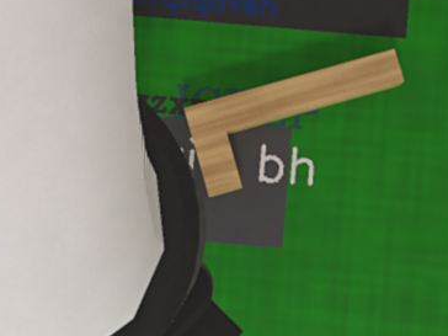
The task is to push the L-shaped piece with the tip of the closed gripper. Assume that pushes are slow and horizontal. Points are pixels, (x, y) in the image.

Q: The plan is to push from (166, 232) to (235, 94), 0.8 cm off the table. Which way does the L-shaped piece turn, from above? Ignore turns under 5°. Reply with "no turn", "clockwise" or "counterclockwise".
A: clockwise
